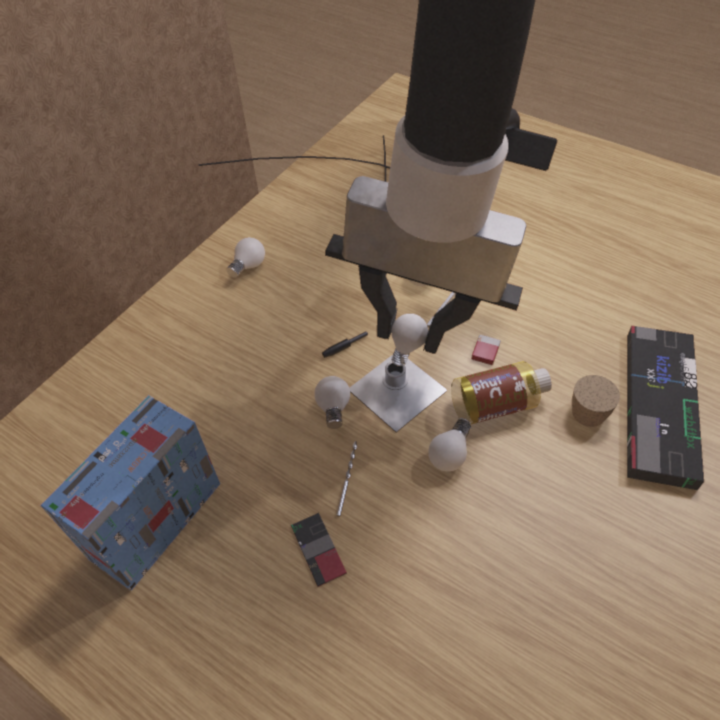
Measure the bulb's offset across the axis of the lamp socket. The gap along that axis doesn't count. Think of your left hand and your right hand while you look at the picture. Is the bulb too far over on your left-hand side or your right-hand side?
It's too far over on the right-hand side.

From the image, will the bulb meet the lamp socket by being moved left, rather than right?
Yes

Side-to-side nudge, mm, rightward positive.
-2.2 mm

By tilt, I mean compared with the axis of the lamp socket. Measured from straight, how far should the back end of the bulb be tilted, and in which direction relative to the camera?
17°, toward the camera

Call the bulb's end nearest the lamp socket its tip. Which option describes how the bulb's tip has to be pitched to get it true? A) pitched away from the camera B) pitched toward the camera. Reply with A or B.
A

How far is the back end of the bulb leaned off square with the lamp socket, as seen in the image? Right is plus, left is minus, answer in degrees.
17°
